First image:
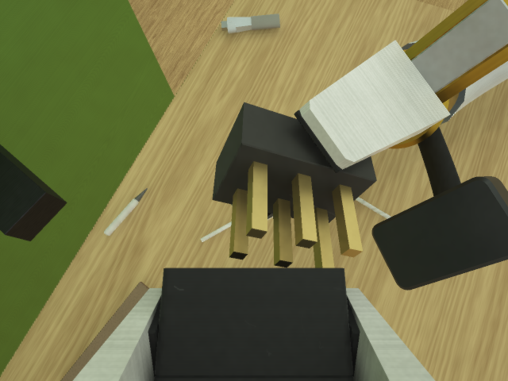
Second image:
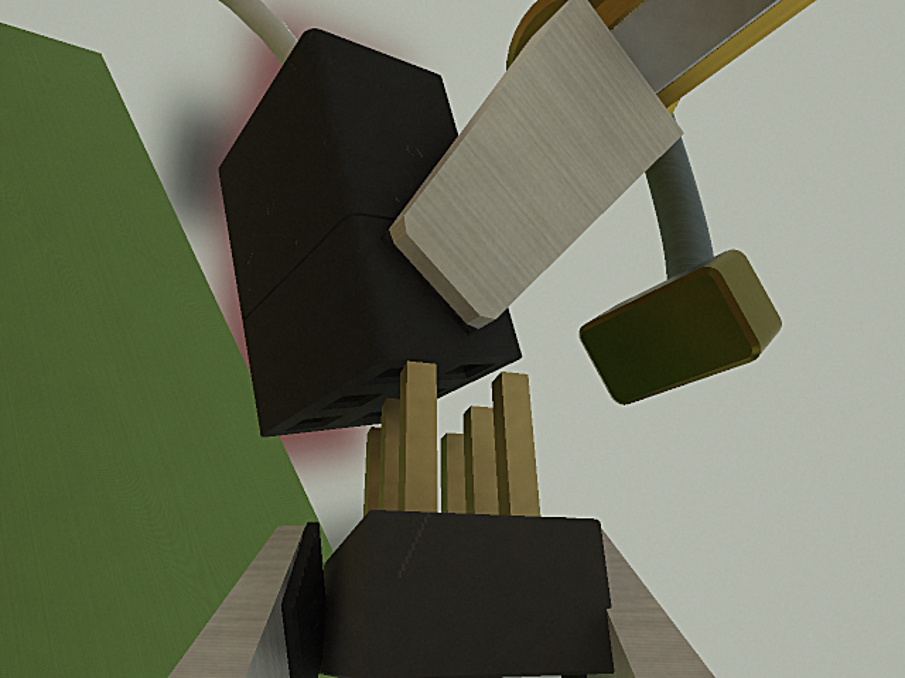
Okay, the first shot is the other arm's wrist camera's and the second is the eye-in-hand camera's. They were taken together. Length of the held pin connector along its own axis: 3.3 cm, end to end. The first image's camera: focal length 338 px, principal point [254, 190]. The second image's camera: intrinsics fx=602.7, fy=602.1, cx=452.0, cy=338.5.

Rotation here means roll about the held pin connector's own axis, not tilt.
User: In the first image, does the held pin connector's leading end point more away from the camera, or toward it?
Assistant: Toward
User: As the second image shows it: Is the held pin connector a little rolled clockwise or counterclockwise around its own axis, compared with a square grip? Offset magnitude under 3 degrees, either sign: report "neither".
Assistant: Clockwise
